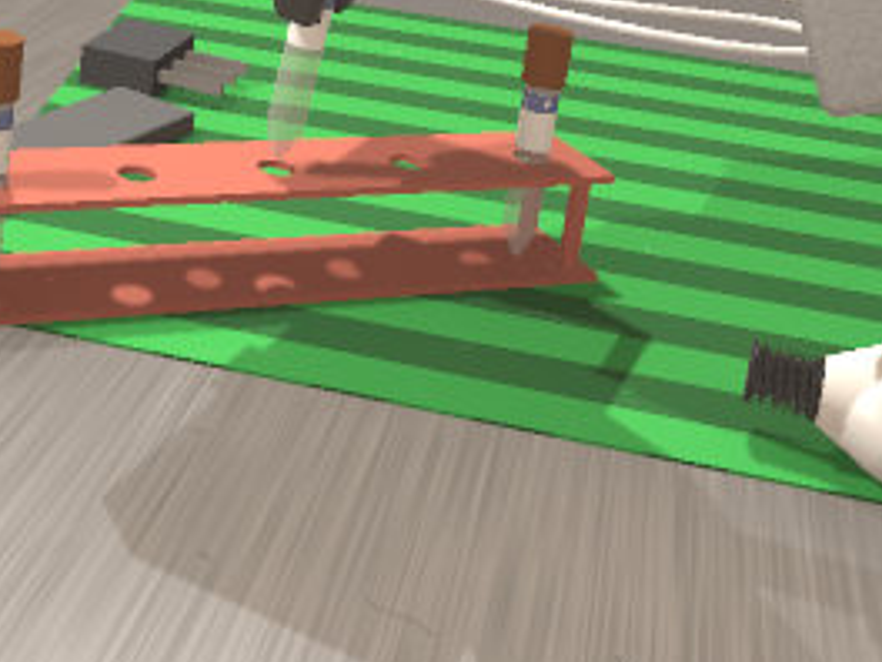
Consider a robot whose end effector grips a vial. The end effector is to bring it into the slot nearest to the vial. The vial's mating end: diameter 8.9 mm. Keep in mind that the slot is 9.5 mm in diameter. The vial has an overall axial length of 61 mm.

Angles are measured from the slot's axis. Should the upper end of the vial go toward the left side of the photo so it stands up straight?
Yes
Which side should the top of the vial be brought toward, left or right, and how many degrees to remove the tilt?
Left, 6°
